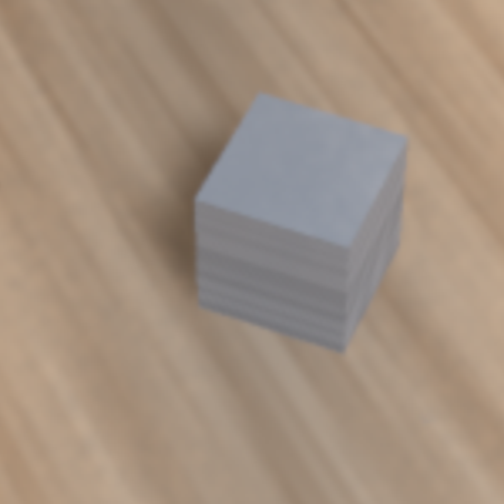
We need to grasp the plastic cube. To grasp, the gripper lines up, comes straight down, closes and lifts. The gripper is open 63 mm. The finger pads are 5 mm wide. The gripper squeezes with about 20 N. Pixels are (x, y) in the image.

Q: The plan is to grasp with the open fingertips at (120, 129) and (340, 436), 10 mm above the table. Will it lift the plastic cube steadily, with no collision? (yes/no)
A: no
